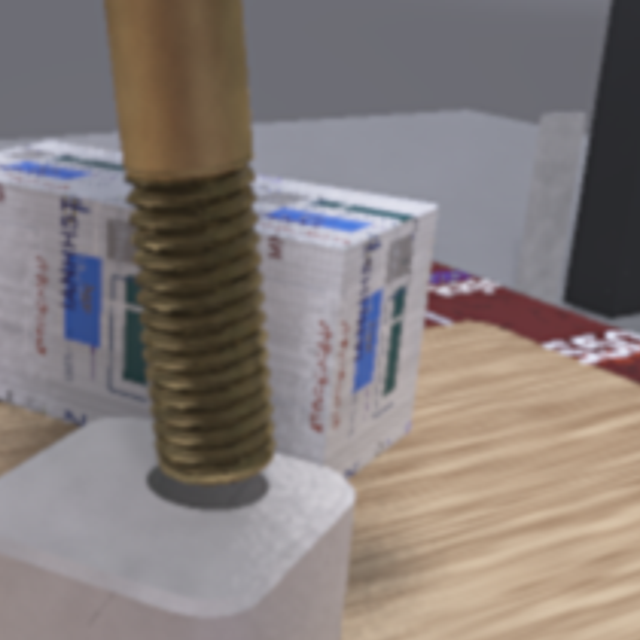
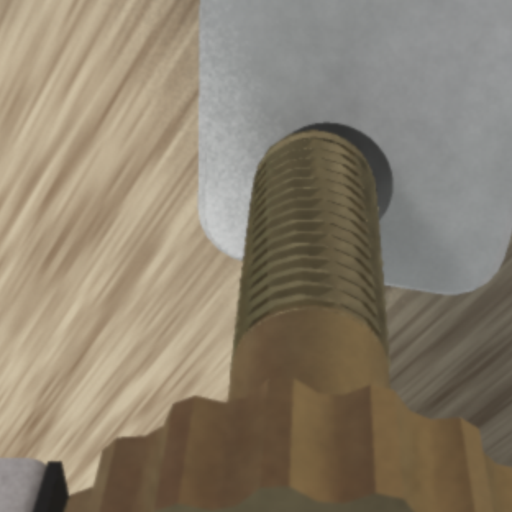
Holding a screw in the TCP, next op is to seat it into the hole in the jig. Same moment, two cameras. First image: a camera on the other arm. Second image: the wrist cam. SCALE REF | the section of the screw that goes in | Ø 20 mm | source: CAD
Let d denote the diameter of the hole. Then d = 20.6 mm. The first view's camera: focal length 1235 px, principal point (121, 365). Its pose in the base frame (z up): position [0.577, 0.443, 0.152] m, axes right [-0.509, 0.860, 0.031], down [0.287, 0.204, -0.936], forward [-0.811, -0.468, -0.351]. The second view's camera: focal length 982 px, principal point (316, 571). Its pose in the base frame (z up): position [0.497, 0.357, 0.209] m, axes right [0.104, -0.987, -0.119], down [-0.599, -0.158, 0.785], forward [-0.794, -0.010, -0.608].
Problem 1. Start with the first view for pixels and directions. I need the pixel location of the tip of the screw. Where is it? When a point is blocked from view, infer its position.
(216, 458)
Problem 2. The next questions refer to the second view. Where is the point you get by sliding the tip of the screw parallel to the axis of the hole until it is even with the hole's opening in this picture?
(318, 171)
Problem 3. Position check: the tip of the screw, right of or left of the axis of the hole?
left
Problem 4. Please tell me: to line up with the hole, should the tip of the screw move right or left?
right
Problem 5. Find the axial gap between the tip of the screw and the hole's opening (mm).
5.7 mm
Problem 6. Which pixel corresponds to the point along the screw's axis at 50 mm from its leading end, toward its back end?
(310, 375)
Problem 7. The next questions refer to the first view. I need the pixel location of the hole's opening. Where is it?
(207, 482)
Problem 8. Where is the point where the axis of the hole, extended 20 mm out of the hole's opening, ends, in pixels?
(214, 370)
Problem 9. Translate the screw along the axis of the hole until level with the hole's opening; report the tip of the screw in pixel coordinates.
(214, 489)
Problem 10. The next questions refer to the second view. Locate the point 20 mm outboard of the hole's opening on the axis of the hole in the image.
(315, 256)
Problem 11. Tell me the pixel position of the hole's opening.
(330, 184)
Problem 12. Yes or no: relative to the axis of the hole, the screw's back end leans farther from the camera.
no
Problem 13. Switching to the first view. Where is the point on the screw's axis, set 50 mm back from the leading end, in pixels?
(187, 158)
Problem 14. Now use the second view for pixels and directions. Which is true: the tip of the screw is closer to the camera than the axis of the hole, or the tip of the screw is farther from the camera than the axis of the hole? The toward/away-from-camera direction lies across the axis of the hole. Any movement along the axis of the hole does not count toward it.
closer
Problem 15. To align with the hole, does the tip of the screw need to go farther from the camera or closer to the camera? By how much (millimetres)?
farther, 1.7 mm
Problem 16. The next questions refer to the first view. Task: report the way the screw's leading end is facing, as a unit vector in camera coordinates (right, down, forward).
[0.11, 0.91, 0.39]
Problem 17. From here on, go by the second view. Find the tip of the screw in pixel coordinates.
(314, 190)
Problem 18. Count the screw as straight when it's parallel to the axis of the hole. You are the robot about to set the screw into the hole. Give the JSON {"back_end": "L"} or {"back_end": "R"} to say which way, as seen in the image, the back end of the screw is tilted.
{"back_end": "R"}
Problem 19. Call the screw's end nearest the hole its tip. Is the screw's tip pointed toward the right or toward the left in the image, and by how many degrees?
Toward the left, 5°
